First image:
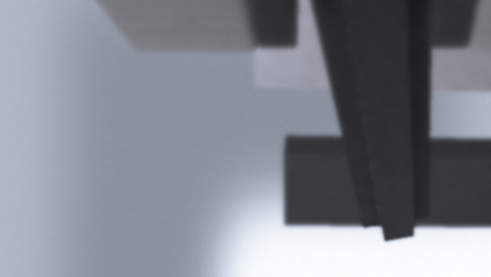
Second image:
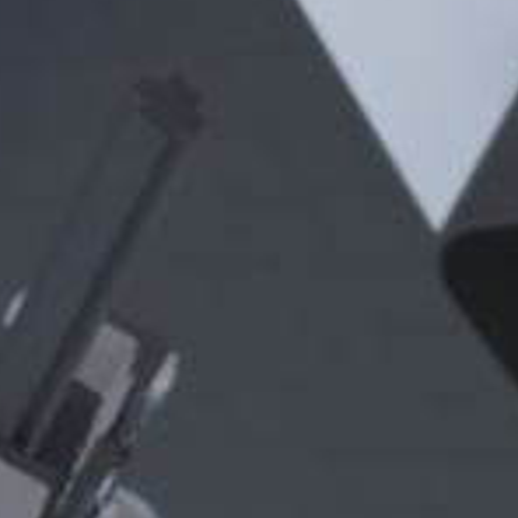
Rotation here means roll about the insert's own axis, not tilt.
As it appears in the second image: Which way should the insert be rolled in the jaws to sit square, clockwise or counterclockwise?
counterclockwise
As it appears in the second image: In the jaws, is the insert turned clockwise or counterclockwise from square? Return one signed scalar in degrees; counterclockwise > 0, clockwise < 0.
-10
